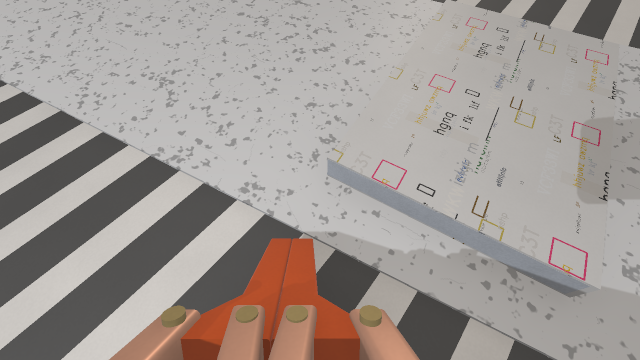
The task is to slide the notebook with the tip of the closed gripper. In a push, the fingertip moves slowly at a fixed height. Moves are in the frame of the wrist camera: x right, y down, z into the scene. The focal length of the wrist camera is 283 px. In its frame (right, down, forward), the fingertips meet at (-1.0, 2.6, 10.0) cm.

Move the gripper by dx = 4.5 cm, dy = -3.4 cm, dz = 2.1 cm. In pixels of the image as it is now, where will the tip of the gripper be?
(403, 161)

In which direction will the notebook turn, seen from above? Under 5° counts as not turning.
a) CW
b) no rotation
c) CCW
b
